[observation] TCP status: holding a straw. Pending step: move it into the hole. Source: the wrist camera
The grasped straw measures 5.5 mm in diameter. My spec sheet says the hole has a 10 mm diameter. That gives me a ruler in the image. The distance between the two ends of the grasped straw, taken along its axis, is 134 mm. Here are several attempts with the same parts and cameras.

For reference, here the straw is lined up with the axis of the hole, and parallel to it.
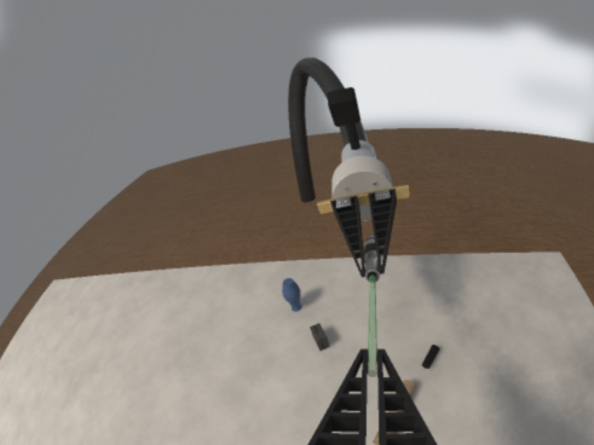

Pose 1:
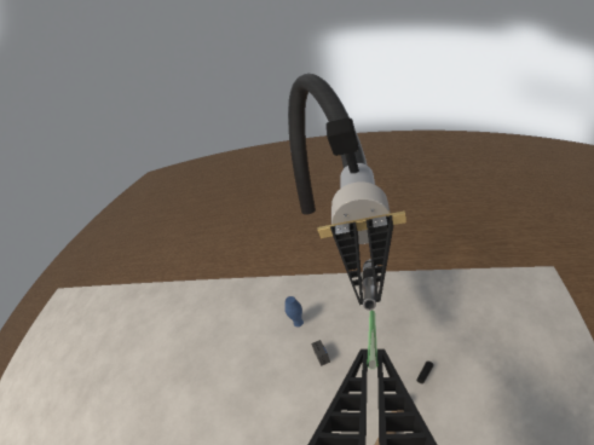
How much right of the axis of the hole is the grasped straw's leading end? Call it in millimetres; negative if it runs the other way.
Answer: 2.8
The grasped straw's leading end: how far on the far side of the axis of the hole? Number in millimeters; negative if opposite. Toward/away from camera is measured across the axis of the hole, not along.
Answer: -0.8
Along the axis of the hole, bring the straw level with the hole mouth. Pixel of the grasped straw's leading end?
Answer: [372, 304]

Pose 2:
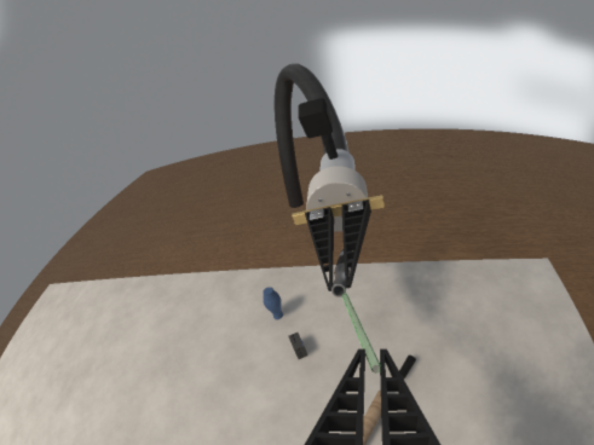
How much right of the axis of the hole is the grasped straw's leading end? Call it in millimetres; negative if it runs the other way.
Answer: 6.7
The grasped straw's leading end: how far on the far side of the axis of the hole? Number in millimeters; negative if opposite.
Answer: 2.2
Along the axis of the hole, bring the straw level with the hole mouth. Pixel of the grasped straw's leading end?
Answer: [345, 294]

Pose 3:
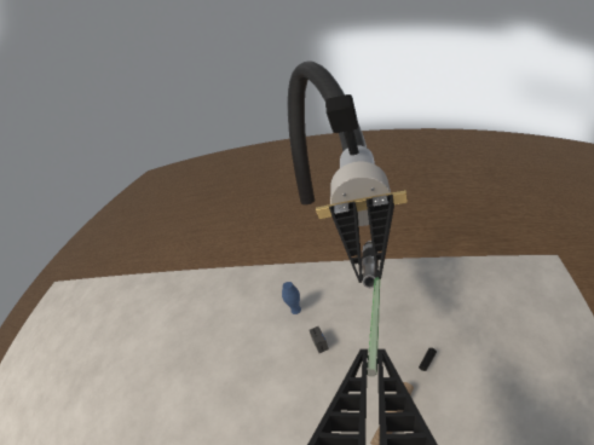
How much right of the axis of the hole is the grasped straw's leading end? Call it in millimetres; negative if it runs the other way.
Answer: 7.2
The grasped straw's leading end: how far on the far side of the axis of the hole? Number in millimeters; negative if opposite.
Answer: -5.0
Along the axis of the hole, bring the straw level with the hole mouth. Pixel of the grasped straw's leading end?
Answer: [377, 277]

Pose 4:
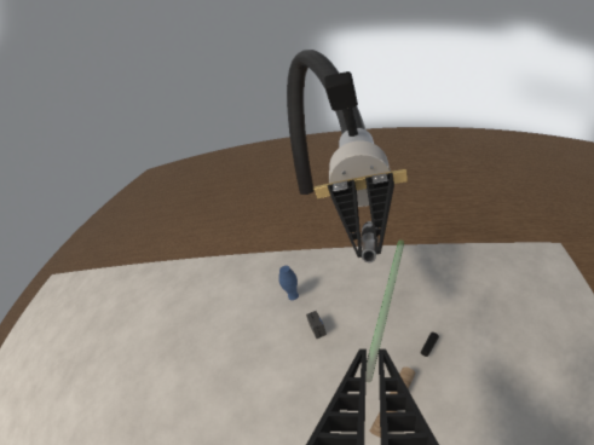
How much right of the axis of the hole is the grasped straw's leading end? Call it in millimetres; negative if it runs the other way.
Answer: 29.5
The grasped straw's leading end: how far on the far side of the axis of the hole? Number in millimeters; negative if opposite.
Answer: -12.1
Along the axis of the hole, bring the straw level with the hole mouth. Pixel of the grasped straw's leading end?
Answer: [399, 239]

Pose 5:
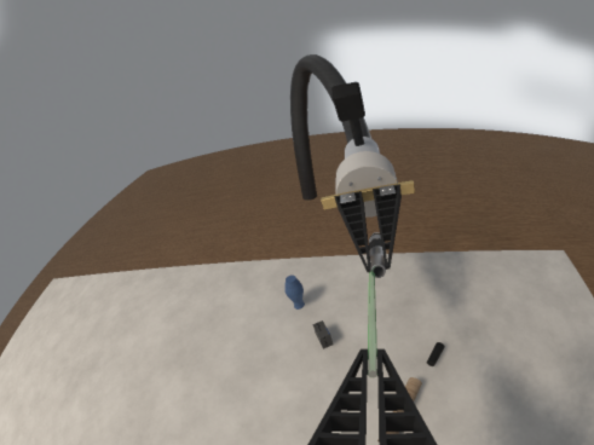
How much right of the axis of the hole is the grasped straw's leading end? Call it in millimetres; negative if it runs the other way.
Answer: -6.0
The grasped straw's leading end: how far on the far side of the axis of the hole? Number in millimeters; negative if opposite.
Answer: 2.2
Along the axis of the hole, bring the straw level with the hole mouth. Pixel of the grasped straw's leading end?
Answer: [371, 273]
